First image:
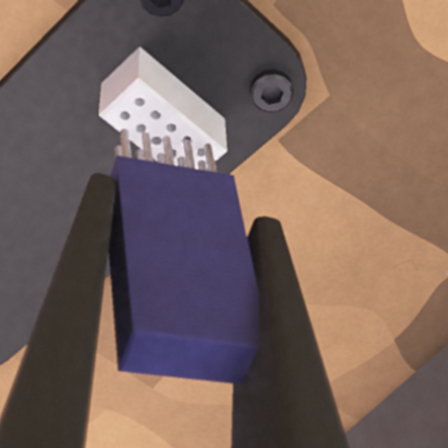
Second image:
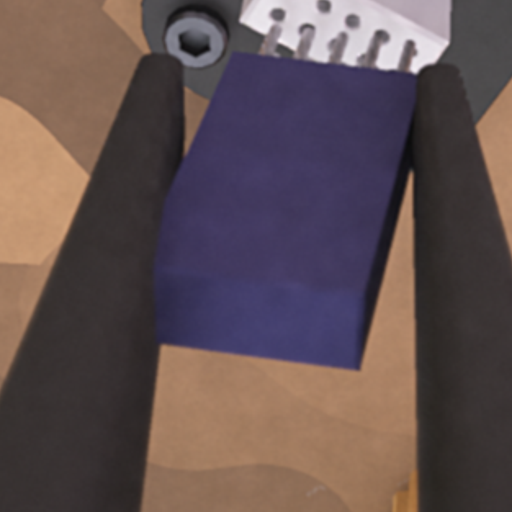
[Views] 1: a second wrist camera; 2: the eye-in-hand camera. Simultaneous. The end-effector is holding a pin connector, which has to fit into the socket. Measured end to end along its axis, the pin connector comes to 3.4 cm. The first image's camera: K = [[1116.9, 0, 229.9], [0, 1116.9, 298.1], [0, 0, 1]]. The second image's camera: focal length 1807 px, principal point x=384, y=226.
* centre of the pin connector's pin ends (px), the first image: x=163, y=147
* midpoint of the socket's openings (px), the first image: x=163, y=135
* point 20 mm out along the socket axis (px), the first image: x=163, y=237
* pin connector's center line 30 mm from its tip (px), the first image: x=190, y=333
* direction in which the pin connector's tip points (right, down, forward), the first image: [-0.13, -0.71, 0.69]
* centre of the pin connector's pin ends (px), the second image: x=342, y=52
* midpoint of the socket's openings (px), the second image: x=344, y=34
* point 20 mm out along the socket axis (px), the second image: x=325, y=189
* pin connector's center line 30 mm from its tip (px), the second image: x=261, y=284
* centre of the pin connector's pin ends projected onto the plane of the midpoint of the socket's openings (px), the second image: x=344, y=33
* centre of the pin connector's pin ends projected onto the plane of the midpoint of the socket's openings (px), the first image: x=163, y=135
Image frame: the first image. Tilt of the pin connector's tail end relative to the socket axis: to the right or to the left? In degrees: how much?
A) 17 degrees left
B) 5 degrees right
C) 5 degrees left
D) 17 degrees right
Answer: B
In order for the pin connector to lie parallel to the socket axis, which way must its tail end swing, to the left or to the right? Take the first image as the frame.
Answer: left
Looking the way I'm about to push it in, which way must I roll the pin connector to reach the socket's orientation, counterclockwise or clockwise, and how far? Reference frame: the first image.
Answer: Clockwise, 28°.
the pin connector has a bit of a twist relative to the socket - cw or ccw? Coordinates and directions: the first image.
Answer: ccw
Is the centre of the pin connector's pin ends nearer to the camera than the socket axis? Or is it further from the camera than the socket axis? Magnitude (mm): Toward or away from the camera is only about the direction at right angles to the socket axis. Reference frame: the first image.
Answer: 0 mm
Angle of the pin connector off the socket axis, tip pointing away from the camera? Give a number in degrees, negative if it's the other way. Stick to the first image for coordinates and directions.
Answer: -4
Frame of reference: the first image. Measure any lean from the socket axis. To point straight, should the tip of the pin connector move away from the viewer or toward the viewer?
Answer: away
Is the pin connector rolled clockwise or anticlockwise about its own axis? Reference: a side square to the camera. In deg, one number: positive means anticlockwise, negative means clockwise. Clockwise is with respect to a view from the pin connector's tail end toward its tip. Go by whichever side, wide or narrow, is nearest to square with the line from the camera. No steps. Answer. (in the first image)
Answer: -22
